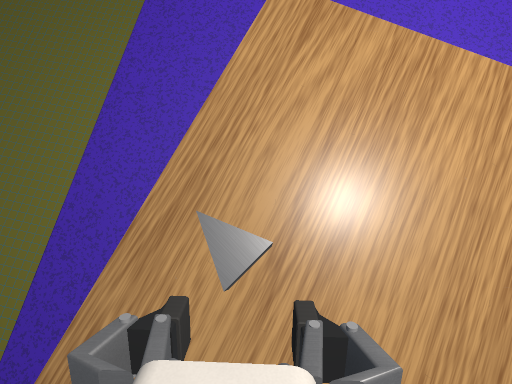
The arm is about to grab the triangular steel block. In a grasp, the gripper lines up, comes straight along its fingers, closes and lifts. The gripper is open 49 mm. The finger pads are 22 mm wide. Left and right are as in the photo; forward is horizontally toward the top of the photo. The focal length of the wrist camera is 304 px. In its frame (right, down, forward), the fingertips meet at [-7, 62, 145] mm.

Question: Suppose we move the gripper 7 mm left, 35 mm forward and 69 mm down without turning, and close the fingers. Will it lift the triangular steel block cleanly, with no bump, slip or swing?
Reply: No
